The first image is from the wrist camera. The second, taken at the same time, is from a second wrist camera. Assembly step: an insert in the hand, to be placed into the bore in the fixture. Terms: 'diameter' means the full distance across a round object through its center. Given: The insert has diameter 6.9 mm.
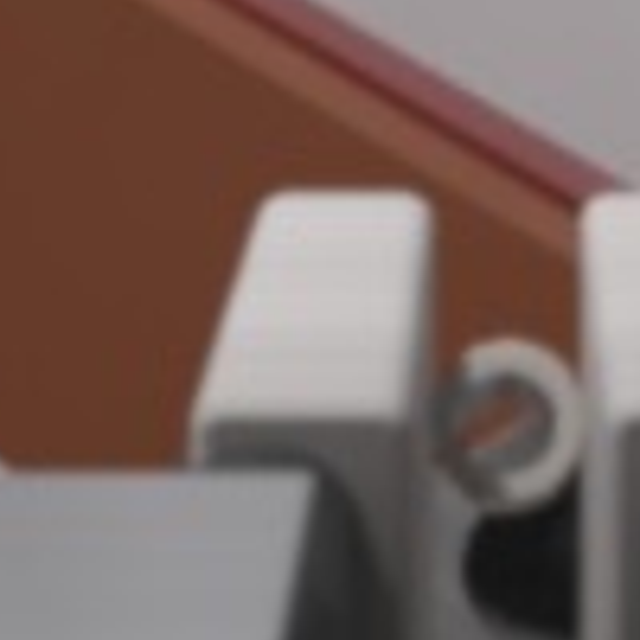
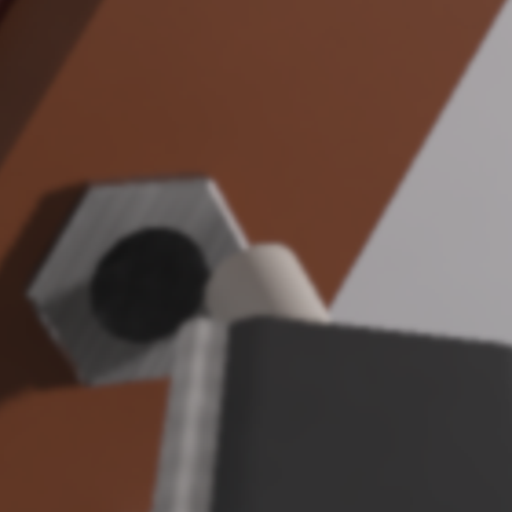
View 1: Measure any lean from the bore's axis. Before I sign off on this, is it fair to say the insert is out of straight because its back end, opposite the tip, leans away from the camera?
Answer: No
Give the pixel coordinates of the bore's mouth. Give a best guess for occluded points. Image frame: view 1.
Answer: (535, 570)
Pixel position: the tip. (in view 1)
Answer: (507, 447)
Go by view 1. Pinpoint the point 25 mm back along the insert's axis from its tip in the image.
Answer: (507, 424)
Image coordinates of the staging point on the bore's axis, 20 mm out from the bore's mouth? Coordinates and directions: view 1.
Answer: (396, 595)
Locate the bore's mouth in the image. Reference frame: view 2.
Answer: (150, 285)
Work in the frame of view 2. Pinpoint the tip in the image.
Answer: (252, 282)
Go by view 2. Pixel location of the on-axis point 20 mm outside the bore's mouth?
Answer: (239, 406)
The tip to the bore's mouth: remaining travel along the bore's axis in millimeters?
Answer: 3.1 mm
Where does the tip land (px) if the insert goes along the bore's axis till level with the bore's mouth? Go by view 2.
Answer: (238, 267)
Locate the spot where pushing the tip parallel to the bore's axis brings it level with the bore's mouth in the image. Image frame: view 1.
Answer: (526, 446)
